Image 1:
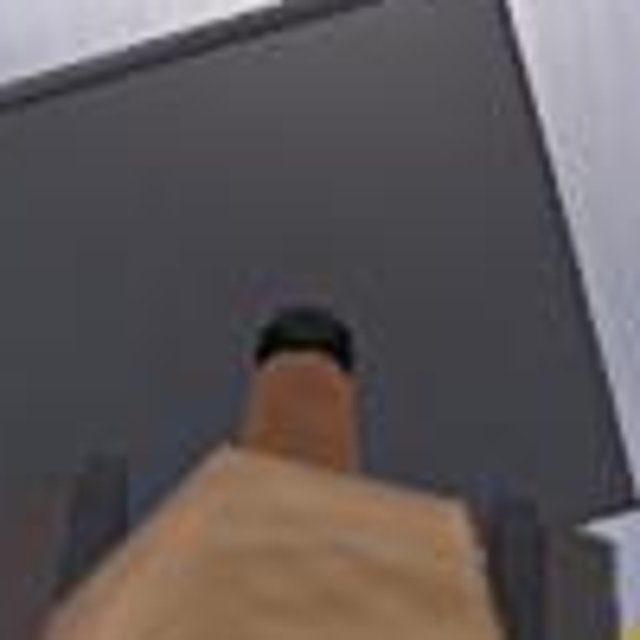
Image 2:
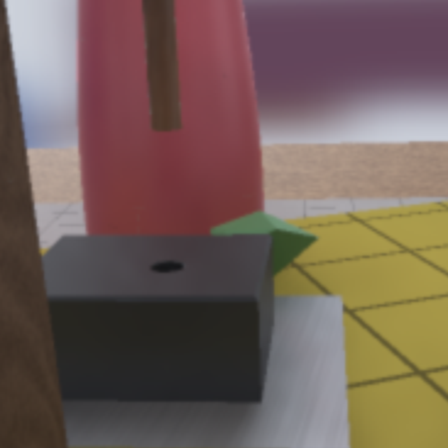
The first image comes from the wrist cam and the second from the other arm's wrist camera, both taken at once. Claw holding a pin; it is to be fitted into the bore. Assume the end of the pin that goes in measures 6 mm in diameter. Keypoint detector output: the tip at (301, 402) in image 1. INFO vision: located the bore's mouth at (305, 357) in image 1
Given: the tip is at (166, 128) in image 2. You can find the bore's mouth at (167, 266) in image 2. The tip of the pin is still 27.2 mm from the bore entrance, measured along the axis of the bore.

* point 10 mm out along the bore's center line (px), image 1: (303, 391)
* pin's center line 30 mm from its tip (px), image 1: (294, 573)
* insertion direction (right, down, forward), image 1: [0.09, -0.32, 0.94]
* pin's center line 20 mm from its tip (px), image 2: (159, 19)
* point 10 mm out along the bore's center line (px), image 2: (163, 218)
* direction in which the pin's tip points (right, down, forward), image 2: [0.02, 0.93, 0.37]
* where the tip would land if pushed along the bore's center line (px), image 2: (176, 260)
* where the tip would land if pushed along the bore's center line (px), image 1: (308, 305)

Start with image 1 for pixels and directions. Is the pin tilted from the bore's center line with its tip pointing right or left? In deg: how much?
left, 0.5 degrees

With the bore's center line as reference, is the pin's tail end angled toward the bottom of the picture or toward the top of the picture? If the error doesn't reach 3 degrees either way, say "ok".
ok

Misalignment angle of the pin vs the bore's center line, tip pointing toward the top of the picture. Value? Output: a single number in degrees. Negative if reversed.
0.1

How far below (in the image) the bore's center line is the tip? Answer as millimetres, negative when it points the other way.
-3.7

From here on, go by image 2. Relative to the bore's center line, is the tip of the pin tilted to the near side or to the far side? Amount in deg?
far side, 0.3 degrees

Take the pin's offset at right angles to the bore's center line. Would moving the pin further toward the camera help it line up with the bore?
Yes
